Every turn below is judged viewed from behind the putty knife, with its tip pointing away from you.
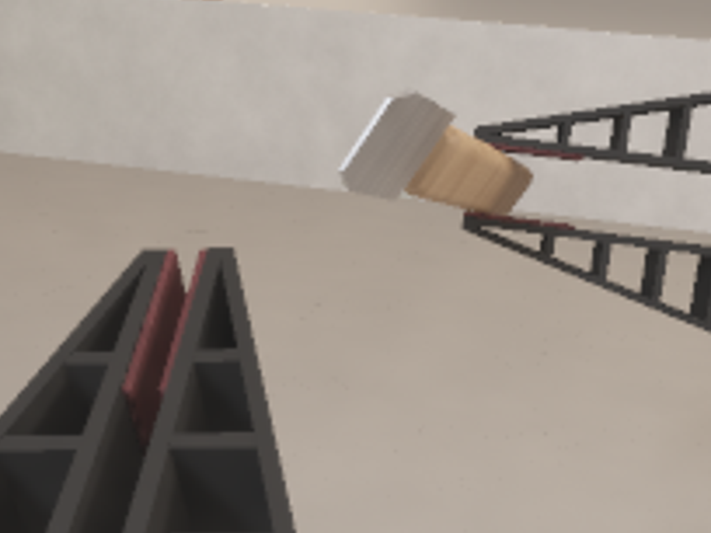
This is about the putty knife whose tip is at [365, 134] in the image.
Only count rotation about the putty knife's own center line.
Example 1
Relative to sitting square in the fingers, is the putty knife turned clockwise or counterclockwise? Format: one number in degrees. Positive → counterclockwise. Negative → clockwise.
29.3
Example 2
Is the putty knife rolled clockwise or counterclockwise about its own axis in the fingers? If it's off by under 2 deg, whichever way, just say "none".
counterclockwise
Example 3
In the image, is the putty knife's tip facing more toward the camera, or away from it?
toward
